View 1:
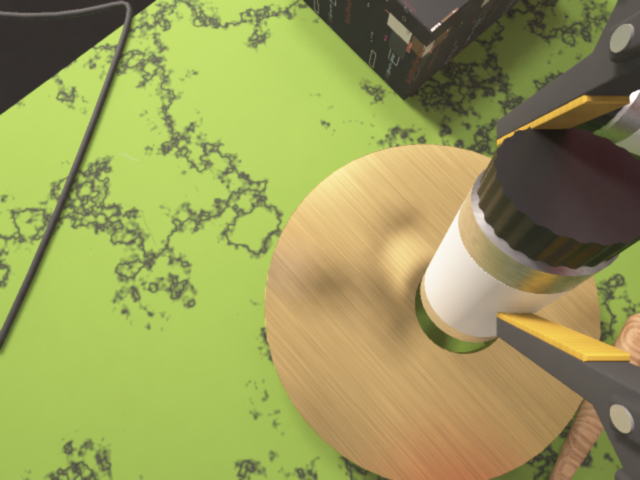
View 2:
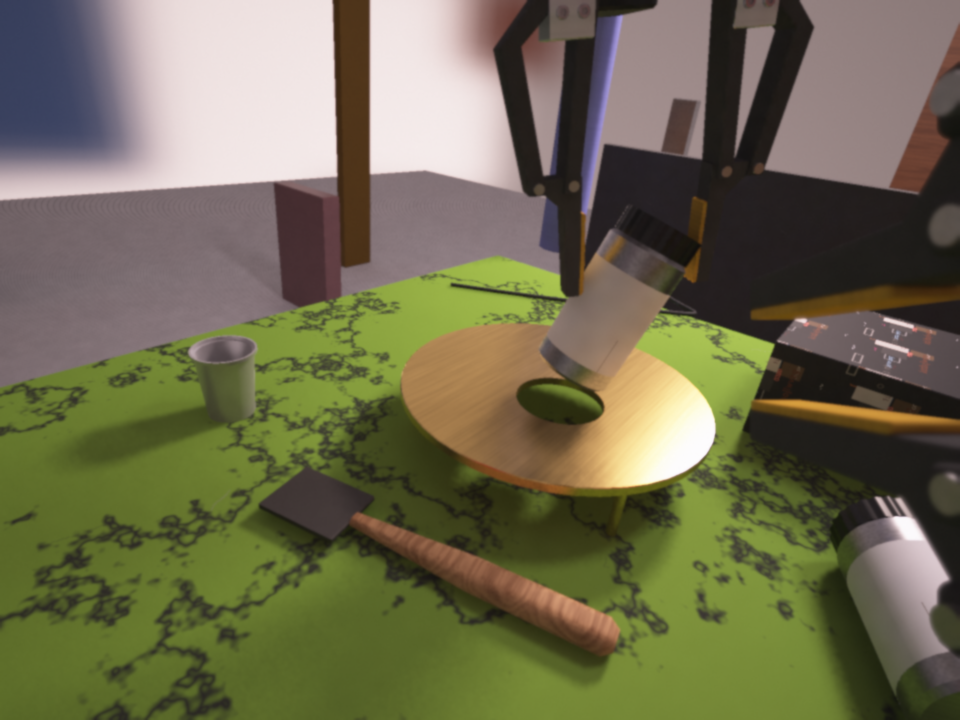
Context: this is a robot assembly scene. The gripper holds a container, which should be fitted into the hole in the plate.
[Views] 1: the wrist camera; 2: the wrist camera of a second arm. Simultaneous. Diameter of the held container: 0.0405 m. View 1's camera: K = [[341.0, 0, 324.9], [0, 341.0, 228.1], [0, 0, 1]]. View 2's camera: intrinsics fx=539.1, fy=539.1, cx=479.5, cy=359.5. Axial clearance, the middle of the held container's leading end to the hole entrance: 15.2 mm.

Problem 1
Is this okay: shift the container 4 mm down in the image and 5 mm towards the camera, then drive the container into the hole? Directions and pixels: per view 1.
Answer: Not yet. That move goes the wrong way. Swing the container's tail end 23° down in the image and 4° away from the camera, pivoting on its leading end. Move the container 4 mm down in the image and 5 mm away from the camera. Then push it straight in.
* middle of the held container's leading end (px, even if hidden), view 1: [464, 298]
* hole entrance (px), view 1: [461, 305]
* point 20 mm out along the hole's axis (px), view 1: [478, 308]
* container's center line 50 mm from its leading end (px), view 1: [513, 244]
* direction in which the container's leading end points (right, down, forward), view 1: [0.02, 0.53, 0.85]
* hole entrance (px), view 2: [560, 399]
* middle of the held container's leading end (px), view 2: [570, 370]
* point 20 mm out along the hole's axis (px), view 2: [566, 365]
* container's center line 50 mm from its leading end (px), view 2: [624, 286]
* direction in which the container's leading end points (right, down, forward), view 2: [-0.47, 0.82, 0.34]
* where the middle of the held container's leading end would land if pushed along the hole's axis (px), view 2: [565, 395]
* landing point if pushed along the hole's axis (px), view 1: [452, 296]
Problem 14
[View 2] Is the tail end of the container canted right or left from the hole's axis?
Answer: right
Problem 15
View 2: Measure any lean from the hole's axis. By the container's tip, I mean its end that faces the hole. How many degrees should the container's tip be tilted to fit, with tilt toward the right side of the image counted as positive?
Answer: 21°
